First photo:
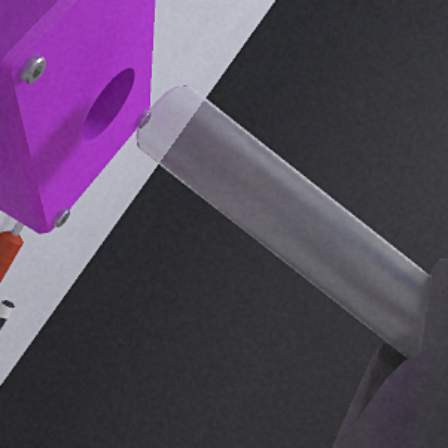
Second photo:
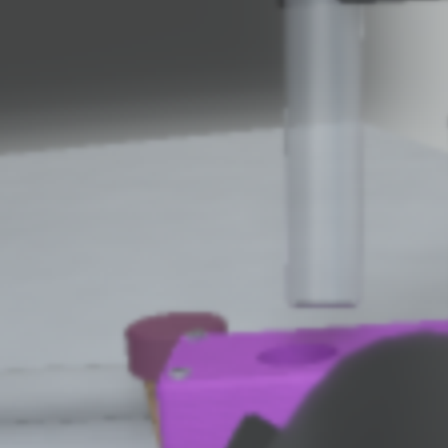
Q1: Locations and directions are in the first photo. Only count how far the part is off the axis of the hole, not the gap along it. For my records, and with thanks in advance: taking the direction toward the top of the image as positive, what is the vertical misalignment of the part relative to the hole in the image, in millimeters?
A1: +4 mm
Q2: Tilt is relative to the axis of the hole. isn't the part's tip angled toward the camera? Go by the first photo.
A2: no
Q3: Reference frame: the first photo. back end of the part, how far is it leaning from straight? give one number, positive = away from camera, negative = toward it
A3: -6°
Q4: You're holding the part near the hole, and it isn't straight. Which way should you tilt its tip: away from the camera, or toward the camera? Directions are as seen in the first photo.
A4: toward
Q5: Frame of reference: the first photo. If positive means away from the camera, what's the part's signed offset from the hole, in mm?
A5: -6 mm
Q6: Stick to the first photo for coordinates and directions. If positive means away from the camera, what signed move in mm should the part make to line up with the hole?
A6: +6 mm
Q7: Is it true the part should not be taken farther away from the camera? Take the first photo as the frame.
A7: No
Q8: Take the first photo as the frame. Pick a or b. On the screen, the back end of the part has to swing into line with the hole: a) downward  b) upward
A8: b
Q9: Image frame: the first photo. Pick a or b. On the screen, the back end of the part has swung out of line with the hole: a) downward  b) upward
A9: a
